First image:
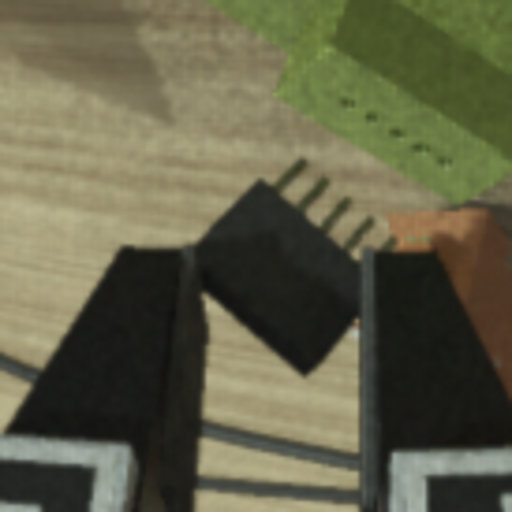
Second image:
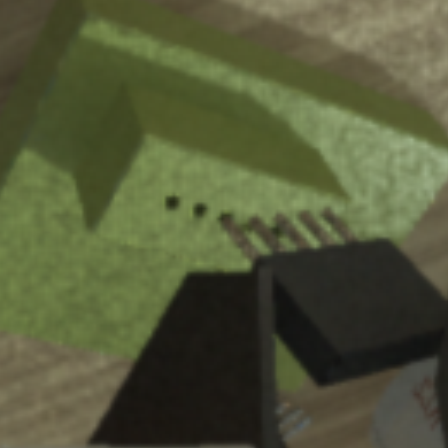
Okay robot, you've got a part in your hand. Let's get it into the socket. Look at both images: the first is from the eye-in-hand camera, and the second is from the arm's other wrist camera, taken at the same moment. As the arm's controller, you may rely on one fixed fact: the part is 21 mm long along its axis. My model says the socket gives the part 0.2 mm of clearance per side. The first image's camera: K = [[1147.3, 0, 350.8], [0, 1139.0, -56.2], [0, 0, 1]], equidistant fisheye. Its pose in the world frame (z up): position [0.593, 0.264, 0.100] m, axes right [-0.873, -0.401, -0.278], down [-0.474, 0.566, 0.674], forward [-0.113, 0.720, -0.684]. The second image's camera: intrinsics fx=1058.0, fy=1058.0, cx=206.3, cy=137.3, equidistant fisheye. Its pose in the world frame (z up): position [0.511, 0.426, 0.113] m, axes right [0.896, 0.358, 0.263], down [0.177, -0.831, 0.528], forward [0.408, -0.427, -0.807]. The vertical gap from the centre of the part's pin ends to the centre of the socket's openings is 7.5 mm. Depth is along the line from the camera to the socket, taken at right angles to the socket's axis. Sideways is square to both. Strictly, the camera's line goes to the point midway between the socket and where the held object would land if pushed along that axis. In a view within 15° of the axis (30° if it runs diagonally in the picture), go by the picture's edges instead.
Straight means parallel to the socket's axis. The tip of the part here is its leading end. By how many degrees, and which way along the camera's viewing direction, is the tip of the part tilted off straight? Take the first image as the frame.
8° away from the camera
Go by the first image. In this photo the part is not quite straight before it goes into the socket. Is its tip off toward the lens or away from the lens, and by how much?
Away from the lens, 8°
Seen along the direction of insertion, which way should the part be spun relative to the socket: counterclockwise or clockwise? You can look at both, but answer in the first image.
It should be spun clockwise.
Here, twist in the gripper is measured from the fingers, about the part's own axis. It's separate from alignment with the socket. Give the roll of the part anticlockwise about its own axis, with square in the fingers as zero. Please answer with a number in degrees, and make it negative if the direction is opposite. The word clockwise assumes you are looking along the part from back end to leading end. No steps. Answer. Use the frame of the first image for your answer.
-27
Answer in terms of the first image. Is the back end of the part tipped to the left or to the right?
left
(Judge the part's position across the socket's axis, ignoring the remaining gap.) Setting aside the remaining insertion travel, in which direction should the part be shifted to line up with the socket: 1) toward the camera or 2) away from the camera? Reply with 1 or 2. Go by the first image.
1
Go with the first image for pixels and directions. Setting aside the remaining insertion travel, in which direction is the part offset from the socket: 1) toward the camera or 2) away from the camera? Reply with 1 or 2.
2
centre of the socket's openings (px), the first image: [397, 133]
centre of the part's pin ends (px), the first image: [348, 200]
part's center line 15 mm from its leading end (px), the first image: [275, 283]
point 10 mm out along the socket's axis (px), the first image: [374, 203]
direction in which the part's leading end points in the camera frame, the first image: [0.52, -0.46, 0.72]
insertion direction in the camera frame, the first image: [0.28, -0.67, 0.68]
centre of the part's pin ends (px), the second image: [278, 216]
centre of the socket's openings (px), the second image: [225, 218]
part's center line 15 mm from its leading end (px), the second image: [363, 314]
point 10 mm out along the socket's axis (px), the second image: [251, 274]
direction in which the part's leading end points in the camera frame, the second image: [-0.52, -0.59, 0.62]
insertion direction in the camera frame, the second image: [-0.26, -0.53, 0.81]
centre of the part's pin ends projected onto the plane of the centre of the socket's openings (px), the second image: [256, 176]
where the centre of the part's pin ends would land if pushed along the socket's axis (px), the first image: [366, 150]
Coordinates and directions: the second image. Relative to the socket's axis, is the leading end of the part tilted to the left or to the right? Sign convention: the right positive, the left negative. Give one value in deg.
-11
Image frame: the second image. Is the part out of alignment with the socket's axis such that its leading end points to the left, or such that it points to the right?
left
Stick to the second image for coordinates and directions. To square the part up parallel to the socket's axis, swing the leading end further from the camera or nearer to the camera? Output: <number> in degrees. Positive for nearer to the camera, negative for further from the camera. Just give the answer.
-15
